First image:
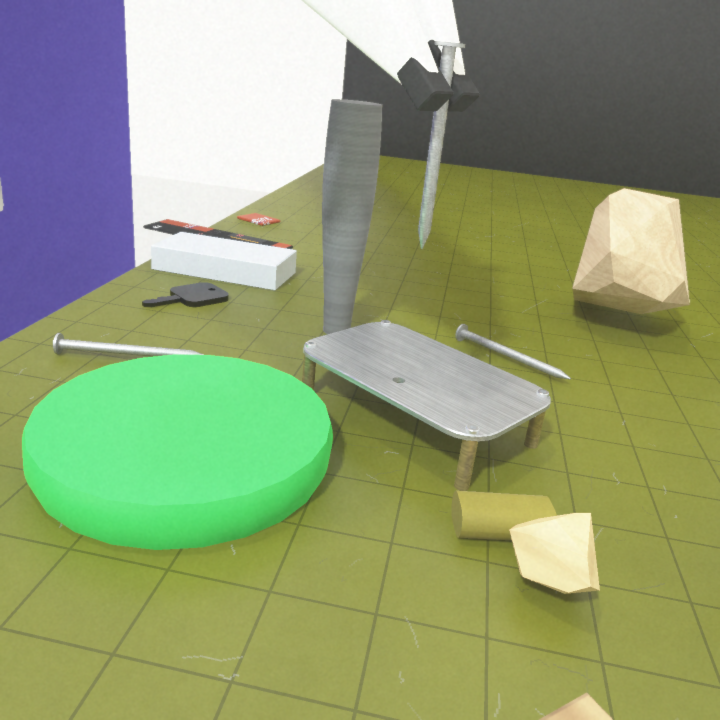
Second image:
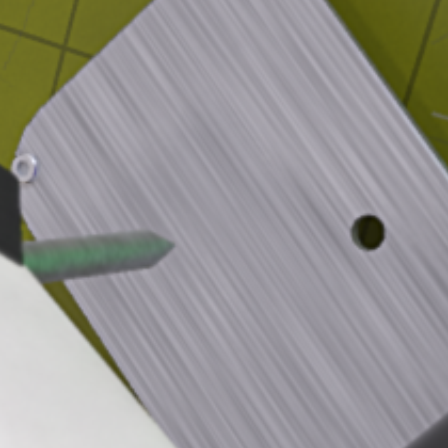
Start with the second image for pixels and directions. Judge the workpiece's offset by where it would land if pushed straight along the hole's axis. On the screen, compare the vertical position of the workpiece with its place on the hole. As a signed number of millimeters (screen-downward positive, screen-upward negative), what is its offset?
-1.4 mm
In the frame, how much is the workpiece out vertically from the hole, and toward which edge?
1.4 mm, toward the top edge
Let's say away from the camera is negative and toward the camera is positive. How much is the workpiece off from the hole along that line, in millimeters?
-1.3 mm
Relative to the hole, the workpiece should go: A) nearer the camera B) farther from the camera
A
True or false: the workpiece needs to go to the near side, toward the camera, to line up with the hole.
True
